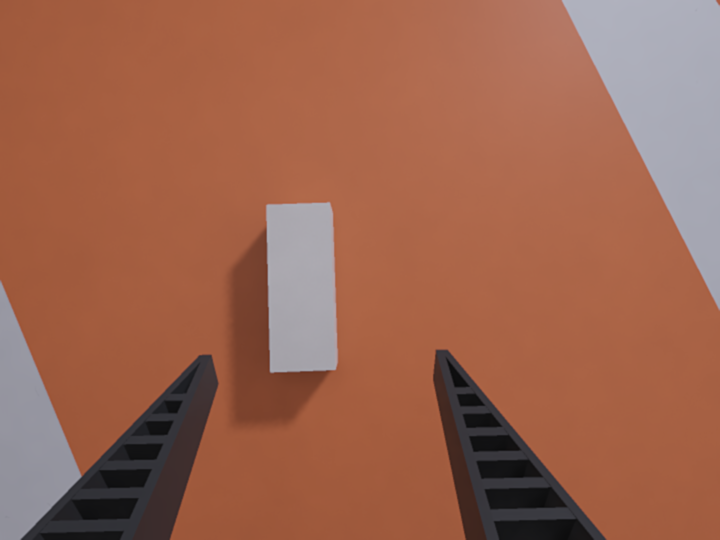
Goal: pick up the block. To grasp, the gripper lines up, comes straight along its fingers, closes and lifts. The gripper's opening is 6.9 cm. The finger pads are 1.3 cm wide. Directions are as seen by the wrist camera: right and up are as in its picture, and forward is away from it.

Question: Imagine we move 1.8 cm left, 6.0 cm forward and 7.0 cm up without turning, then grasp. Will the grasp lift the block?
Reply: No
